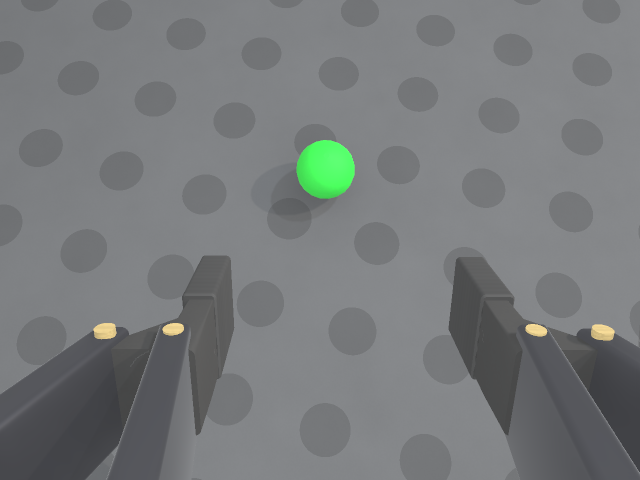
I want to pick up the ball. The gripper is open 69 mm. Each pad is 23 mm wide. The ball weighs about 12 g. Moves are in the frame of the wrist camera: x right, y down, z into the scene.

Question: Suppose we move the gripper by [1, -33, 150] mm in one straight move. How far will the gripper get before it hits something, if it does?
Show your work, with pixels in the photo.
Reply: Path of the gripper's tip: [342, 294] to [332, 213]
Height above the table: 132 mm to 1 mm
After 146 mm, a finger hits the table at [392, 236].
Answer: About 146 mm
